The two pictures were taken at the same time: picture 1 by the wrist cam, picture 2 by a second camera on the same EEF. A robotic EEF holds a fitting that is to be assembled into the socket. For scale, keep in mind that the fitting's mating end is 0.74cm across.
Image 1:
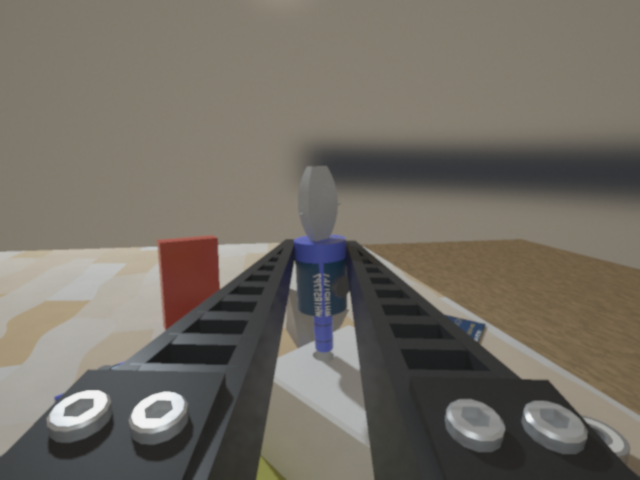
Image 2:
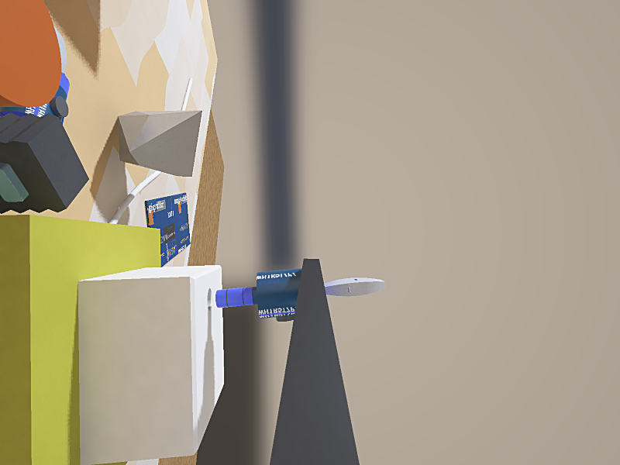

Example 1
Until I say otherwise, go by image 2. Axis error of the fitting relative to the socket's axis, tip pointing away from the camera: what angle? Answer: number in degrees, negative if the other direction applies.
2
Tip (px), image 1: [324, 347]
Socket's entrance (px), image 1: [324, 355]
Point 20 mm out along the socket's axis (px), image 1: [325, 307]
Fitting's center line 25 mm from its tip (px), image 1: [321, 286]
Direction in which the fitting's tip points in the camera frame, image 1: [0.04, 0.98, 0.19]
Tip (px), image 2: [217, 298]
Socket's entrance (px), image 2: [209, 299]
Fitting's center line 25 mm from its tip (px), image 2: [278, 293]
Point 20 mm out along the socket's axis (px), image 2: [258, 297]
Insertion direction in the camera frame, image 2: [-1.00, 0.03, -0.10]
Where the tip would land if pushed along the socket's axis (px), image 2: [209, 299]
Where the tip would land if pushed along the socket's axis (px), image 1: [324, 355]
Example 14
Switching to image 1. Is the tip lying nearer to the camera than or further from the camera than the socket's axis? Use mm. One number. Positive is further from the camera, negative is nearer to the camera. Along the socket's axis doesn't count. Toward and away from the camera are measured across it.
0.0
